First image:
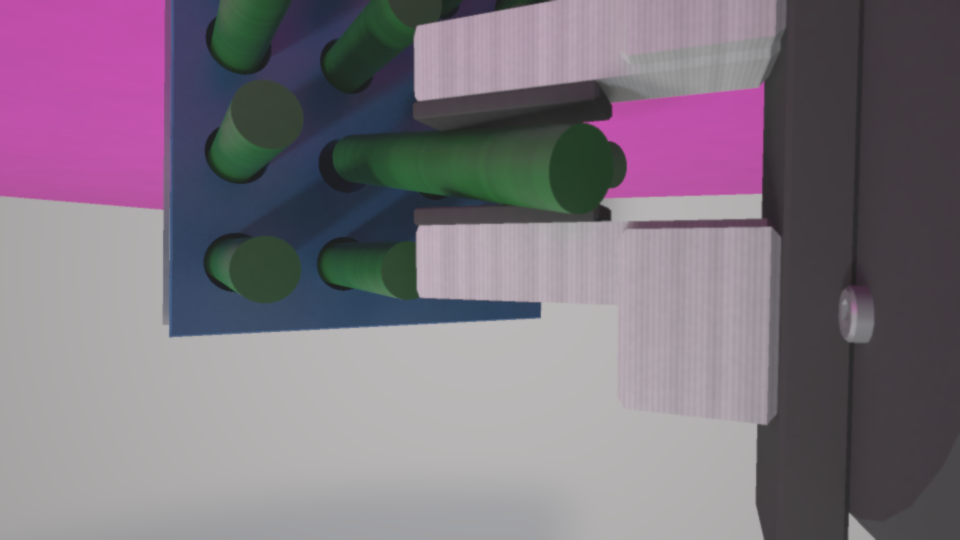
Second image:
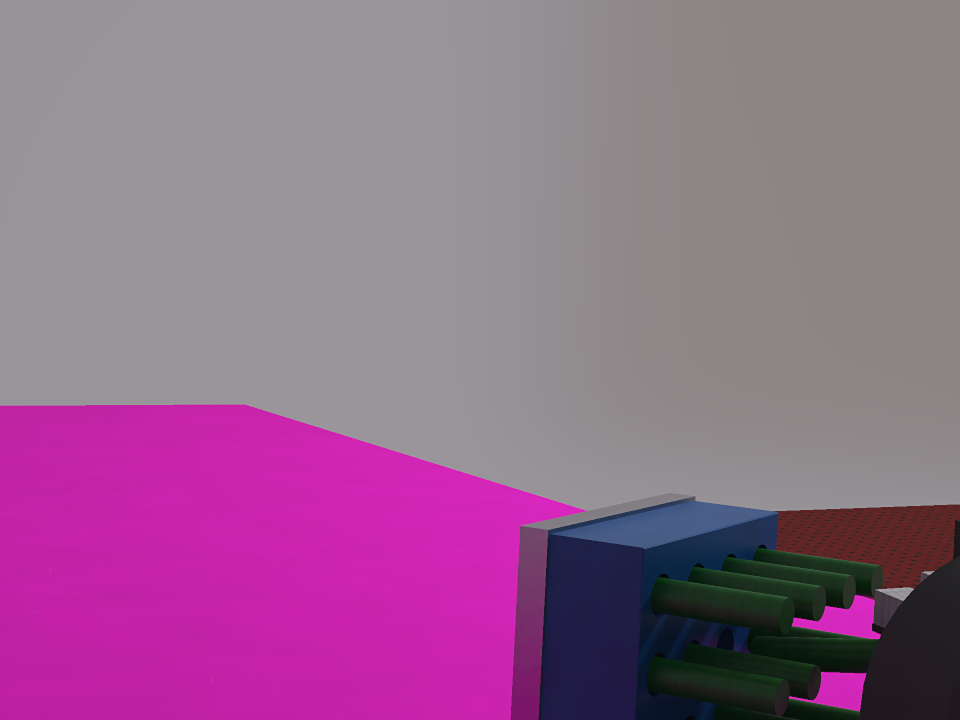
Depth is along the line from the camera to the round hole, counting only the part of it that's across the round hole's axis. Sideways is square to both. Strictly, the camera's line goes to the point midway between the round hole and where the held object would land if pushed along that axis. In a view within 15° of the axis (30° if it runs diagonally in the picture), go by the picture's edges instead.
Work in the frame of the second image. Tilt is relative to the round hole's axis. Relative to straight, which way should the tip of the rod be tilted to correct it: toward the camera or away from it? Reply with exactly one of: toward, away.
toward
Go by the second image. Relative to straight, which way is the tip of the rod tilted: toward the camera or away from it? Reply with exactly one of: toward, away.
away
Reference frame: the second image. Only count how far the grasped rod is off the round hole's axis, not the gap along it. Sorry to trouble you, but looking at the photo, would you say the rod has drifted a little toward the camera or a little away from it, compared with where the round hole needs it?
away
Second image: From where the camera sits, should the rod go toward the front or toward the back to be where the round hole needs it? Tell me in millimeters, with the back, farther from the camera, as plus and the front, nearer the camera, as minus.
-0.9 mm
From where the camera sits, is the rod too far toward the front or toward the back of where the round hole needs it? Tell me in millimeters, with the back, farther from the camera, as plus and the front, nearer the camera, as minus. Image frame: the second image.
+0.9 mm
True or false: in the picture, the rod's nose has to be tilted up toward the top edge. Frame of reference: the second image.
True
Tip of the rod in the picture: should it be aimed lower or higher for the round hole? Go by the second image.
higher
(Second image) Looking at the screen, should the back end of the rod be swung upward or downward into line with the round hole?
downward
